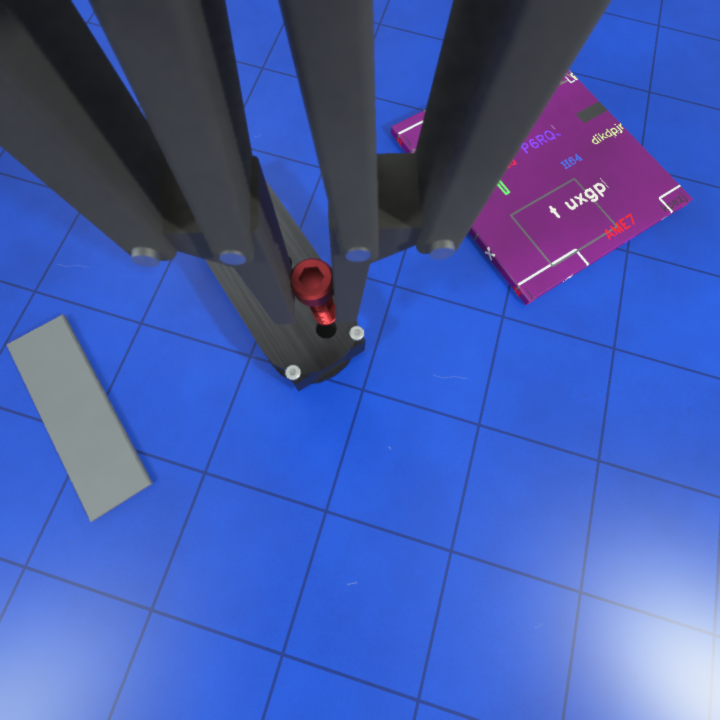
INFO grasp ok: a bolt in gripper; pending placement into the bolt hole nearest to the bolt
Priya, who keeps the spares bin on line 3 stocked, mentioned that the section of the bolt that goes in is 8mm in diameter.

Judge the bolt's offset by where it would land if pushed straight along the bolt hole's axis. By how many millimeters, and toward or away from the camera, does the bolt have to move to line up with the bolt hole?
2.5 mm away from the camera.
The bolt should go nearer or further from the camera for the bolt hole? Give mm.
Further, 2.5 mm.
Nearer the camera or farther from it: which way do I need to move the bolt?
Farther from it.
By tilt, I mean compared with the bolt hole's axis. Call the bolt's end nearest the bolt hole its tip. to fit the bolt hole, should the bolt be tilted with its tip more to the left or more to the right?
left
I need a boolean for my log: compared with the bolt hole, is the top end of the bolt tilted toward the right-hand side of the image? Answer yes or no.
no
